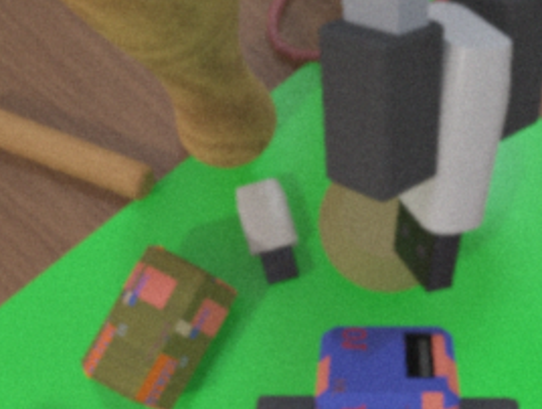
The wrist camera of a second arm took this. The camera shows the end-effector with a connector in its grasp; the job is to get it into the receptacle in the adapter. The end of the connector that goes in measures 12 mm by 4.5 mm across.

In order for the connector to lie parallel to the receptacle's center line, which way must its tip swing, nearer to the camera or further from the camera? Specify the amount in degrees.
nearer, 3°

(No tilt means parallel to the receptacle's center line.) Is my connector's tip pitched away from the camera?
Yes.

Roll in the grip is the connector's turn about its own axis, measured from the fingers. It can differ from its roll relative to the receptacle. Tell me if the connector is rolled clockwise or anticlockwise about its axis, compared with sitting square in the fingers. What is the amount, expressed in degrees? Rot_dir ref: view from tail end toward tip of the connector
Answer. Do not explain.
clockwise, 23°

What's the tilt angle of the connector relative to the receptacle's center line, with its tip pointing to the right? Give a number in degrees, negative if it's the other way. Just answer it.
-5

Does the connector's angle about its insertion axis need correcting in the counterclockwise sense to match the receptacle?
No.

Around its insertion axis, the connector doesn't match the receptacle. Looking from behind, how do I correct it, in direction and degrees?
Clockwise by 25°

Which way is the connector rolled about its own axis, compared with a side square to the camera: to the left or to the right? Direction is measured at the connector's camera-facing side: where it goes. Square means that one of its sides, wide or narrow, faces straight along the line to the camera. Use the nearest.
right
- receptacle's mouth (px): (419, 354)
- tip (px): (421, 269)
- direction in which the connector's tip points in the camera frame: [-0.09, 0.73, 0.67]

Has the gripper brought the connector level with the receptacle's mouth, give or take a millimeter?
no
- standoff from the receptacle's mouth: 1.69 cm
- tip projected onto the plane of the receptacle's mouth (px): (418, 354)
